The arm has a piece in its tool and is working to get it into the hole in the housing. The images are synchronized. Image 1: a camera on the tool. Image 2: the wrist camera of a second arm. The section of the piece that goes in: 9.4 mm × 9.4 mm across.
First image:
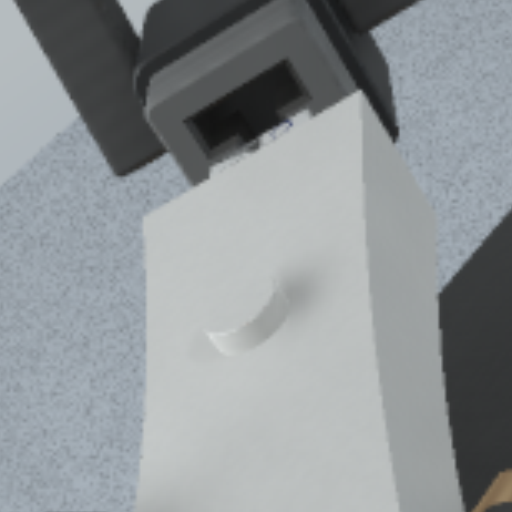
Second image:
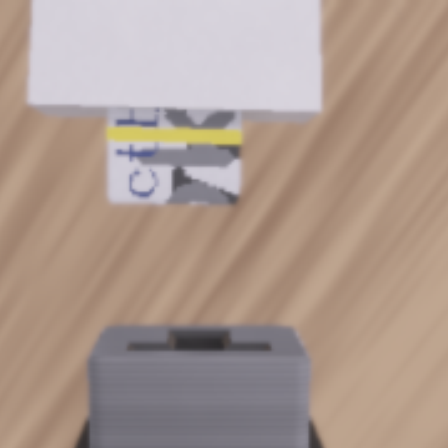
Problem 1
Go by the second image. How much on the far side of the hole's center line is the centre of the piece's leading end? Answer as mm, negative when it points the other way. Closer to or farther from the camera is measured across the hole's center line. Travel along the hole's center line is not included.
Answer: 0.5
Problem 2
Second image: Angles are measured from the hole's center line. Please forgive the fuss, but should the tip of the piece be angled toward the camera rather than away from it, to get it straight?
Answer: No
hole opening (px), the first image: (266, 140)
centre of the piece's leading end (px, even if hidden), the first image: (288, 180)
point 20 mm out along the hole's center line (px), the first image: (266, 237)
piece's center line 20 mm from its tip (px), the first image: (292, 302)
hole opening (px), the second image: (199, 339)
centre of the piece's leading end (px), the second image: (174, 203)
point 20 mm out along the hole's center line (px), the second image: (199, 59)
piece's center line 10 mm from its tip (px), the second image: (176, 60)
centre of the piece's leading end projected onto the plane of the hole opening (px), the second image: (175, 338)
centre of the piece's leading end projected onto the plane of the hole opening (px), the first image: (287, 134)
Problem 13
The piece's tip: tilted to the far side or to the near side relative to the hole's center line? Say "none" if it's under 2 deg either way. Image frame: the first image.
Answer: near side
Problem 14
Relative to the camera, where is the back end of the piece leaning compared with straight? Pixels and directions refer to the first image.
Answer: Away from the camera
